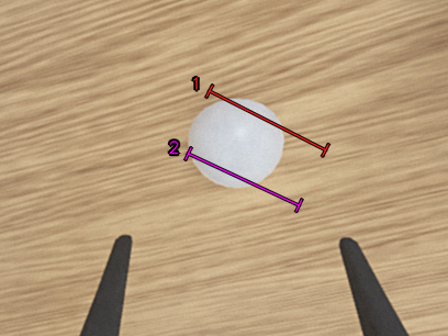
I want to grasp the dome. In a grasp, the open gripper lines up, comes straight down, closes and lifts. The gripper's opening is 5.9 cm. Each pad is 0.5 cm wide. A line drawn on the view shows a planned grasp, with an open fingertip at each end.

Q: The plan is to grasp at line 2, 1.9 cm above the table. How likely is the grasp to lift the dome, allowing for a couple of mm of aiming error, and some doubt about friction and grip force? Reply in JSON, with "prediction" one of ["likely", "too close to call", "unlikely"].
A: {"prediction": "unlikely"}
